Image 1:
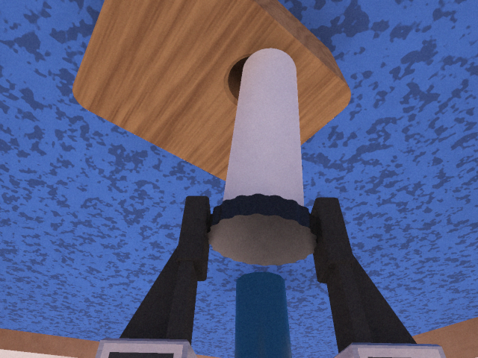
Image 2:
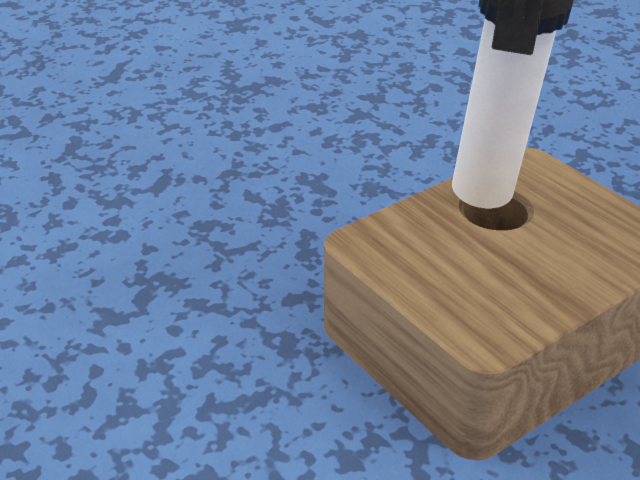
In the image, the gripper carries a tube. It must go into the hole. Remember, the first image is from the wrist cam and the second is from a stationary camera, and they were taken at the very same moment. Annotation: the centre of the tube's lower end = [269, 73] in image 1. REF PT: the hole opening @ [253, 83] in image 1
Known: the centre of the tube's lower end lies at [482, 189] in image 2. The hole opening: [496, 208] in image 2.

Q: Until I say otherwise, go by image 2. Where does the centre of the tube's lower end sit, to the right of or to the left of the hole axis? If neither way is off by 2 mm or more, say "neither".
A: Left
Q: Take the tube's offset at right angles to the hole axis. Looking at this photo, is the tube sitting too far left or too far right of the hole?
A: It's sitting too far left.
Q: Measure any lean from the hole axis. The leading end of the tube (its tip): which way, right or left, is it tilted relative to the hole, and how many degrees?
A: Left, 4°
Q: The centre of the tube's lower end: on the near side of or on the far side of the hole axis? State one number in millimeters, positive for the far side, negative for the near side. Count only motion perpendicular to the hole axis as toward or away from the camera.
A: 7
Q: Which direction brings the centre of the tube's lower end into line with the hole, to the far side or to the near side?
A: Near side
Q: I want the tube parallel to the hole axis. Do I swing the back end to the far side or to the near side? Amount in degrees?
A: Far side, 6°
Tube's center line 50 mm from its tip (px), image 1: [265, 152]
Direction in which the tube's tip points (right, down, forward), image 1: [0.09, -0.78, 0.61]
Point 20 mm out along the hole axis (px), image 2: [502, 164]
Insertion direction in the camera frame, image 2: [0.00, 0.79, 0.61]
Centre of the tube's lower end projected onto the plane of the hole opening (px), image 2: [481, 196]
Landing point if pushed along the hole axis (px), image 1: [268, 70]
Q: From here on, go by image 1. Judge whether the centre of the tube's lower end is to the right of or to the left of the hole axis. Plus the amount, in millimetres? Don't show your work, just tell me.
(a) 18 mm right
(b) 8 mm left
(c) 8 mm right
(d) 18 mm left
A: c
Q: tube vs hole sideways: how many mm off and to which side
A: 8 mm, right
